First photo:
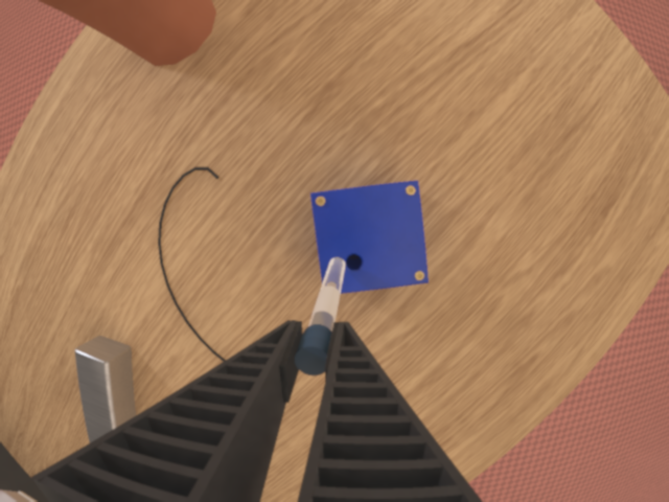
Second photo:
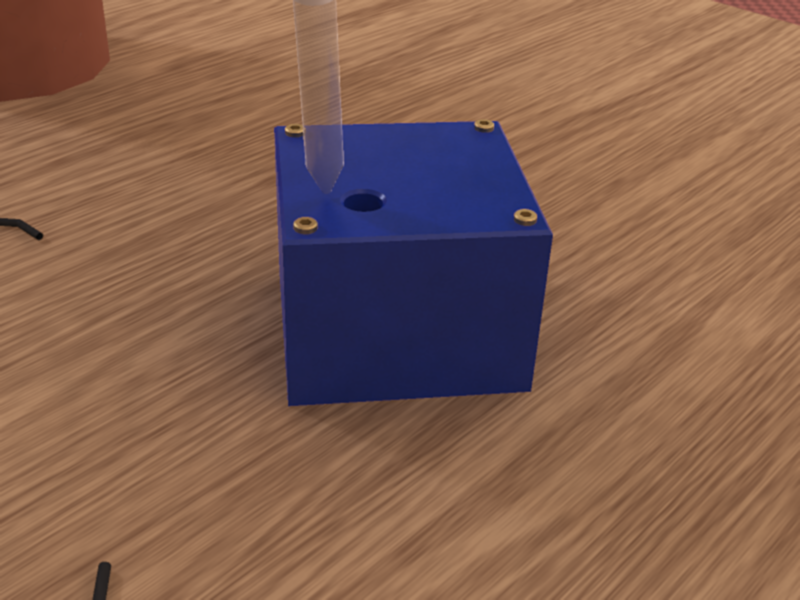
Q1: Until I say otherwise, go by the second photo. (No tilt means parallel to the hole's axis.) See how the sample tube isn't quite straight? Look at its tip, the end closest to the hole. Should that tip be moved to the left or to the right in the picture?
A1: Left
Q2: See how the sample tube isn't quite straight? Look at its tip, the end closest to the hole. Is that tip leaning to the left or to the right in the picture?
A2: Right
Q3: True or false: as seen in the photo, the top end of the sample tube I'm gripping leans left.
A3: True
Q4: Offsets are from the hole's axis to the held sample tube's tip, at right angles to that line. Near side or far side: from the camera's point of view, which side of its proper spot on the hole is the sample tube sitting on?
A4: Far side
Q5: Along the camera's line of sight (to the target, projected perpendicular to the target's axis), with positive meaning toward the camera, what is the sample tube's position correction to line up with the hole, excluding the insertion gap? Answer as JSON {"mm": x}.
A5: {"mm": 1.5}
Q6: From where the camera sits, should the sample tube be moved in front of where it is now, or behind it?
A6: in front
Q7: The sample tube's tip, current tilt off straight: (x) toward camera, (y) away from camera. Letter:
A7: y
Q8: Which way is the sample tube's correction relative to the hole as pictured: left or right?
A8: Right
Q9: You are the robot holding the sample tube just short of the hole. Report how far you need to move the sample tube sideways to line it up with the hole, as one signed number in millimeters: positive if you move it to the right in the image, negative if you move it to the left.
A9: +8.9 mm
